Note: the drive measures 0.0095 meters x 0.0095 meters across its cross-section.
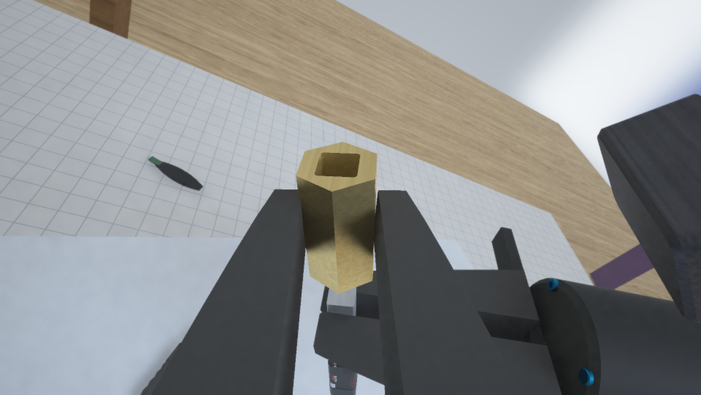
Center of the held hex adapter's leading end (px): (343, 265)
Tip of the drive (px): (341, 293)
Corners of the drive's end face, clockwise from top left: (330, 281), (356, 283), (354, 307), (326, 304)
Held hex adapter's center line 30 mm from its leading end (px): (339, 185)
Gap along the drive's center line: 0.022 m
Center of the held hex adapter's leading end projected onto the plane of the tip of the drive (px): (343, 306)
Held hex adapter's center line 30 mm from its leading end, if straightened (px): (341, 188)
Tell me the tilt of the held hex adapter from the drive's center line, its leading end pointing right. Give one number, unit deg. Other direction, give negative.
1
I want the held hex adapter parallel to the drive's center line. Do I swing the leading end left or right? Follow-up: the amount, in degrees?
Left, 1°
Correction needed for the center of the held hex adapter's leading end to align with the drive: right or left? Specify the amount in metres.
Left, 0.001 m
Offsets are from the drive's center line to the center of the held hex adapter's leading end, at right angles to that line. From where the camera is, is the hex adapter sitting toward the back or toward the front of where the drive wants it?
front
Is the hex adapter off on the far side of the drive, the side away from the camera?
No
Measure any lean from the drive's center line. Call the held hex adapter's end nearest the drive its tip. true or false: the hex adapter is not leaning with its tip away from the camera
true
